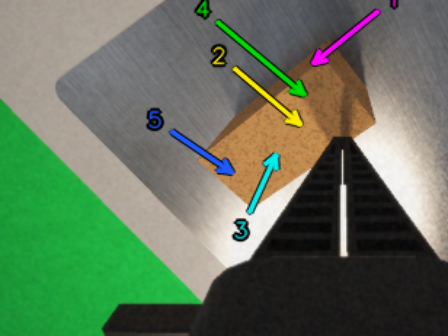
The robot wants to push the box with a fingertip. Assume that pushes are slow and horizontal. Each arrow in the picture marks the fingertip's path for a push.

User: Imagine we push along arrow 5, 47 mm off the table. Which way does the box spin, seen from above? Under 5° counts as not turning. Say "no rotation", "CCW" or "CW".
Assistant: CCW

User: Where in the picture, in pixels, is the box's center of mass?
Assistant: (292, 119)

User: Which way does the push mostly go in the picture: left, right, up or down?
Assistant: right
